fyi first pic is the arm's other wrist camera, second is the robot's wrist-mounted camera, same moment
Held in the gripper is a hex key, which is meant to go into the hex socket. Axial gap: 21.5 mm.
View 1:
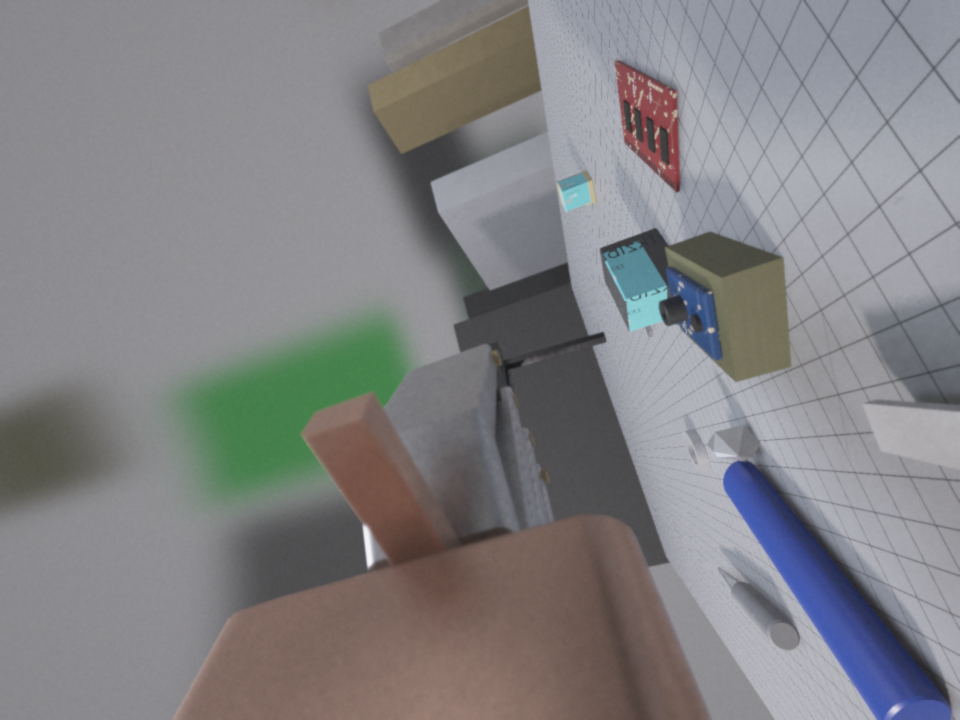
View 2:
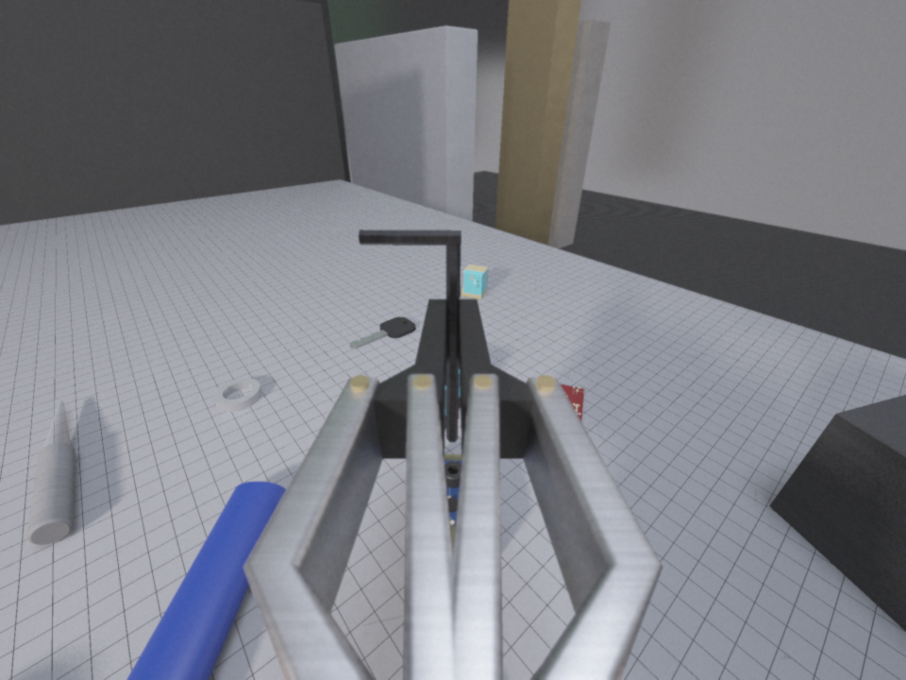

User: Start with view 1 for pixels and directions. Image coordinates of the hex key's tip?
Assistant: (605, 336)

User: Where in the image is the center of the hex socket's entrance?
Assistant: (663, 313)

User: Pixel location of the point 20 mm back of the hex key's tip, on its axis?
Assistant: (551, 352)

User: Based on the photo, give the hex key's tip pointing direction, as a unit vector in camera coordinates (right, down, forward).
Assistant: [0.93, -0.27, -0.26]

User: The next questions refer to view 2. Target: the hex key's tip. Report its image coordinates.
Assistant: (452, 439)

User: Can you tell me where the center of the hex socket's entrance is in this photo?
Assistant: (453, 469)

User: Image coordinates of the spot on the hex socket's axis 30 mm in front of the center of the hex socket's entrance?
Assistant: (453, 419)

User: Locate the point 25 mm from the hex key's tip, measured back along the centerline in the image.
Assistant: (452, 389)

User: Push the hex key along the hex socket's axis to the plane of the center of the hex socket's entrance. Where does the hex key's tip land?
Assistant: (452, 474)

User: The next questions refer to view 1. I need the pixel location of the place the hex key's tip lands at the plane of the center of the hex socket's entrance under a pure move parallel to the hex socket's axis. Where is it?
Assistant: (665, 317)

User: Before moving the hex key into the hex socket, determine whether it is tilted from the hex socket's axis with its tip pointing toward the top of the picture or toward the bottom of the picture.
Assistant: down

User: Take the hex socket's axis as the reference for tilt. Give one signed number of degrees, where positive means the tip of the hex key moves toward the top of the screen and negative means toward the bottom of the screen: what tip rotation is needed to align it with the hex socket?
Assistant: 2

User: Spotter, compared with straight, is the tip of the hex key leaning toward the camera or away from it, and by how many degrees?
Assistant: Toward the camera, 3°

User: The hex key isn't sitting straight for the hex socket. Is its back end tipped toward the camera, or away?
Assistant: Away

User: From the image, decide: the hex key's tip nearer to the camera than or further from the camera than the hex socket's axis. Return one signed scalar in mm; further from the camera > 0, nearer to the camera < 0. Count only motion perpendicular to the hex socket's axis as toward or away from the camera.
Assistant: -2.0

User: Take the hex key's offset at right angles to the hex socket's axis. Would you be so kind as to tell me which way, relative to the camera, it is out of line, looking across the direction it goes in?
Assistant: Toward the camera

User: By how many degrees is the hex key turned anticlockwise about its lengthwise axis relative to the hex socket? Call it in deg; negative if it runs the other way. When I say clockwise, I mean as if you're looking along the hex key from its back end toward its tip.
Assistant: 0

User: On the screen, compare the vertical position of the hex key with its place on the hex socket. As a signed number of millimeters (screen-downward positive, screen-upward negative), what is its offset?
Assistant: +1.5 mm

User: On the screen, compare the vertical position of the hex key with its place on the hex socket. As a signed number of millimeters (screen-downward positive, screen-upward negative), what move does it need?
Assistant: -1.5 mm
